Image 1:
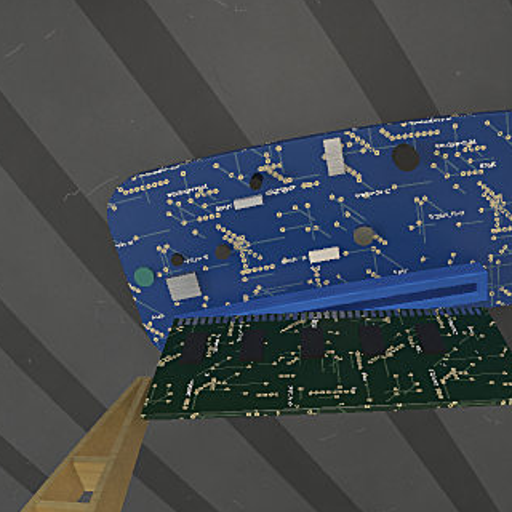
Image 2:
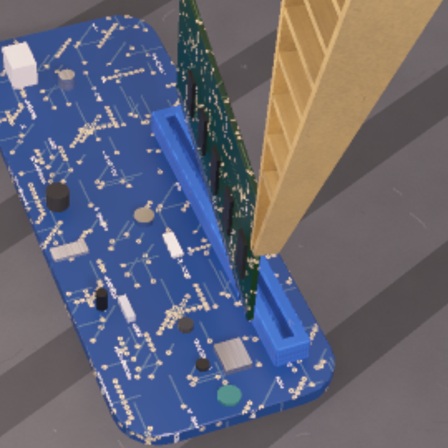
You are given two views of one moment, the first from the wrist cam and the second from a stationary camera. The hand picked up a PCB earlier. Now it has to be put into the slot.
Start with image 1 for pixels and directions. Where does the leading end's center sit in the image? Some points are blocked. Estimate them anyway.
x=331, y=313
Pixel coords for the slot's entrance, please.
x=330, y=312
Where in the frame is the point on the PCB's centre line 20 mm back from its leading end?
x=336, y=354
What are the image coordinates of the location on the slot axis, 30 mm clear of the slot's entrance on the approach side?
x=337, y=373
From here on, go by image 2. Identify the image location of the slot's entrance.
x=226, y=218
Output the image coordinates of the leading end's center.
x=212, y=198
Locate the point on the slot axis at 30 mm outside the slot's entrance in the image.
x=232, y=137
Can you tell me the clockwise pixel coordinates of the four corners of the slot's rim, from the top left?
x=167, y=117, x=176, y=115, x=293, y=331, x=282, y=334
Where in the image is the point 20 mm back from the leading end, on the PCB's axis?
x=216, y=144
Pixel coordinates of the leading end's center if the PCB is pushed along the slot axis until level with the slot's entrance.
x=210, y=220
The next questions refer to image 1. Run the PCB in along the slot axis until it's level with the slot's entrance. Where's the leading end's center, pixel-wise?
x=329, y=298
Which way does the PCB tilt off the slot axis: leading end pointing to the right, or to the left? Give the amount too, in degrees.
1° right
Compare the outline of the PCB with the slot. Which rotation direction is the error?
Clockwise
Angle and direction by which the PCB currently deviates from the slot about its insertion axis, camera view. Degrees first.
9° clockwise
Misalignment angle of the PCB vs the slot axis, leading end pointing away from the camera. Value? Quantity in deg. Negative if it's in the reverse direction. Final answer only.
0
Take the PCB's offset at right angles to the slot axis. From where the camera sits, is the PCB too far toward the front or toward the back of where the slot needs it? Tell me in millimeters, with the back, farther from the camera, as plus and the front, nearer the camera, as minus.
-4.3 mm
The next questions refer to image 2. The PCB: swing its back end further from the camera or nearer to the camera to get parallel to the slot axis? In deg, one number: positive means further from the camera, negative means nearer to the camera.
0
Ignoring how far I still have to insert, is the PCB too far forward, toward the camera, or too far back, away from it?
It's too far forward.
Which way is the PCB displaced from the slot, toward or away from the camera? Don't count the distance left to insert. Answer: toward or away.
toward
